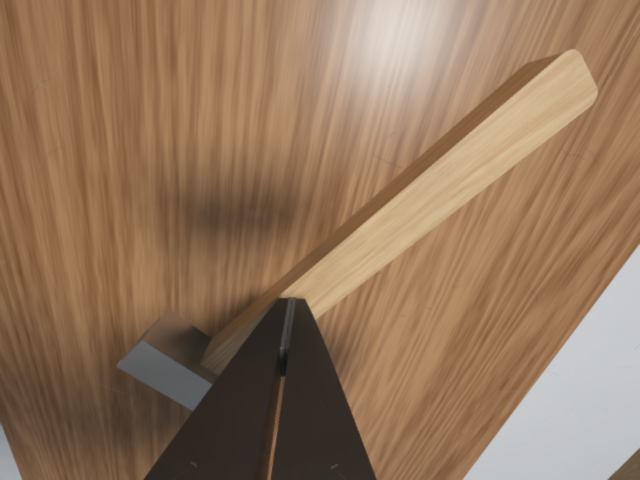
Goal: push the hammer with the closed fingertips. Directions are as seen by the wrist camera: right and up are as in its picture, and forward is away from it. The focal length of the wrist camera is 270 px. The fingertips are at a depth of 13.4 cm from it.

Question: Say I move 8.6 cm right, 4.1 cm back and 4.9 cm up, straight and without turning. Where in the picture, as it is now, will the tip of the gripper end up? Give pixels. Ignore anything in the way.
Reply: [533, 197]

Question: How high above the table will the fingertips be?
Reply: 4.1 cm

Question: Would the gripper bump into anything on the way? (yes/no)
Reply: no

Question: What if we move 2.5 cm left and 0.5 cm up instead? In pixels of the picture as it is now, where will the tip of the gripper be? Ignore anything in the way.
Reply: [241, 299]

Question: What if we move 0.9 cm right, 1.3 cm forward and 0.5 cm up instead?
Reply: [312, 294]

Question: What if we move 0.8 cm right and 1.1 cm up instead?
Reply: [307, 286]
